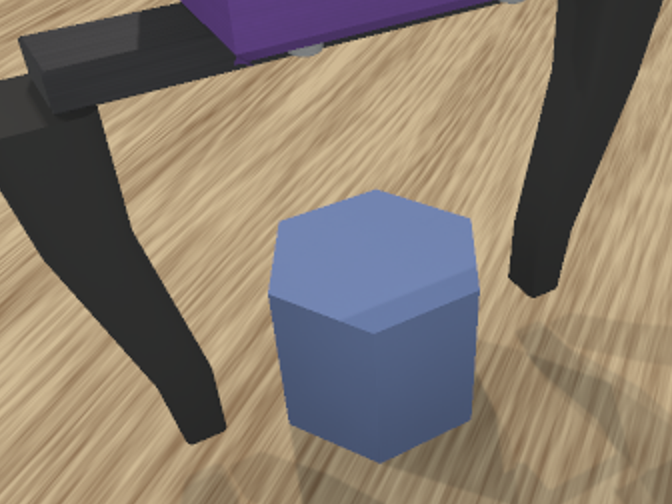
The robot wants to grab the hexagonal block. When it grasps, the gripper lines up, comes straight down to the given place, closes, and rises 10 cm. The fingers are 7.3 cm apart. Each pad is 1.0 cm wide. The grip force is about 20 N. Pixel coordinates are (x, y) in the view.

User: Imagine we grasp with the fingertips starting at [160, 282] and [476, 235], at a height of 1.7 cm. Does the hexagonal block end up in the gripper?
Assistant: No
